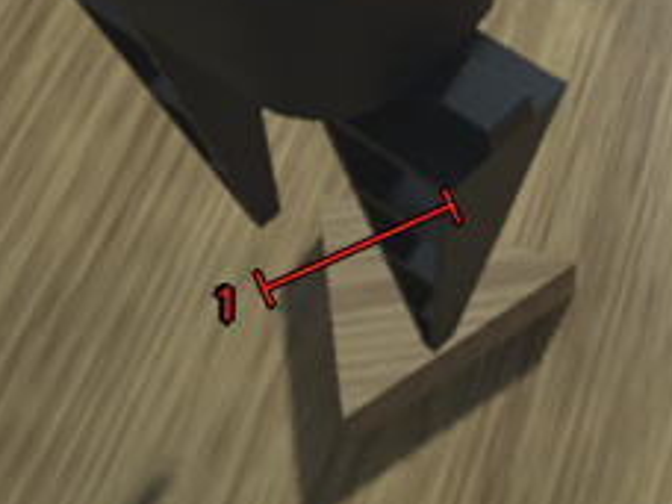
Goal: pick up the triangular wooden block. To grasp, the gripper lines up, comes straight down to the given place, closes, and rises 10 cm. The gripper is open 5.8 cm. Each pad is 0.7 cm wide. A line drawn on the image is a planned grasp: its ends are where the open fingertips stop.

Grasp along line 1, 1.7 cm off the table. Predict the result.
The fingers miss it, and close on air.
